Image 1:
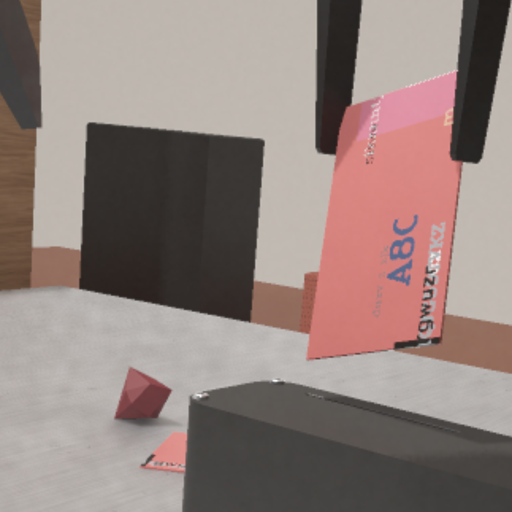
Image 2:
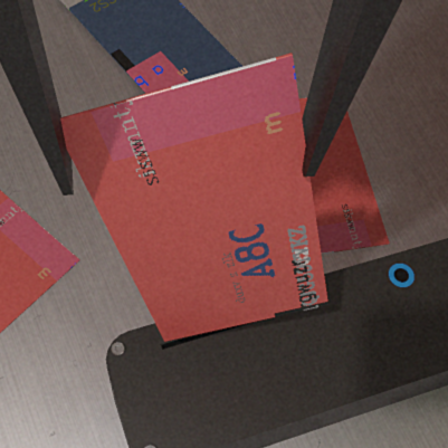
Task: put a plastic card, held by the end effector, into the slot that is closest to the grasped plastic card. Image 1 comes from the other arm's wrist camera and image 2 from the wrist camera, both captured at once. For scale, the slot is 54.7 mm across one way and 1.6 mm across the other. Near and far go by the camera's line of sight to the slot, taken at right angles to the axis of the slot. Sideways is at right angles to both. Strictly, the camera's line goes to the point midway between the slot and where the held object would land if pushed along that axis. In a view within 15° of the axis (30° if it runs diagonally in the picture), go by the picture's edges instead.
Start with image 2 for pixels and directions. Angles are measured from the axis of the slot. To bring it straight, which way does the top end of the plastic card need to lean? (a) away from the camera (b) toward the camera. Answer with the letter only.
b
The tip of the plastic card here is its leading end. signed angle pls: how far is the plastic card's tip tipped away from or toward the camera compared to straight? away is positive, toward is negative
-9.9°
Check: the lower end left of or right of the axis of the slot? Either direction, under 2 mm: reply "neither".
right
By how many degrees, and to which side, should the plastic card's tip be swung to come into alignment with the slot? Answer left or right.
23.4 degrees, left
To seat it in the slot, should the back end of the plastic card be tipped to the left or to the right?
right
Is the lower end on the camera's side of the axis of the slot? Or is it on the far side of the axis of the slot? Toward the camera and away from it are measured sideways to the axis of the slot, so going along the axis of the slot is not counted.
camera's side
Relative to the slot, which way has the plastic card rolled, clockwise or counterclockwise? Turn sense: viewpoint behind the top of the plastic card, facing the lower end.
clockwise
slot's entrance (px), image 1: x=379, y=412
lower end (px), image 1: x=369, y=352
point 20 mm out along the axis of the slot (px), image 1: x=385, y=346
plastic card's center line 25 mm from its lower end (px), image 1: x=380, y=272
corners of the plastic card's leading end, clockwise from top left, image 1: x=309, y=359, x=435, y=344, x=437, y=345, x=311, y=360
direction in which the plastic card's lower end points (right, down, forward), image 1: [-0.13, 0.96, -0.24]
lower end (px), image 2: x=245, y=322
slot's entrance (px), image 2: x=236, y=324
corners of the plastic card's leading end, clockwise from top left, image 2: x=168, y=338, x=323, y=304, x=324, y=306, x=168, y=340
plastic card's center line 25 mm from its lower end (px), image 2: x=228, y=272
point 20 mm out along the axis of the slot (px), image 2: x=244, y=303
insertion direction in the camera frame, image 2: [-0.08, 0.33, 0.94]
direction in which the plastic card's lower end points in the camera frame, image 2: [0.24, 0.58, 0.78]
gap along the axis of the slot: 18.5 mm
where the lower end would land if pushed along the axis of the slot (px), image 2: x=237, y=341
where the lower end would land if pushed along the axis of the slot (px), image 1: x=363, y=413
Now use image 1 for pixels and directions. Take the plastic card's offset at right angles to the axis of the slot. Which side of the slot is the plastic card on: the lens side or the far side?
the lens side
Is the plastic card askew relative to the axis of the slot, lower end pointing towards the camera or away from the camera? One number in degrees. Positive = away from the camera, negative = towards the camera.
-25.3
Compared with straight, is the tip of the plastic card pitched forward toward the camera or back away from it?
The tip is pitched forward toward the camera.
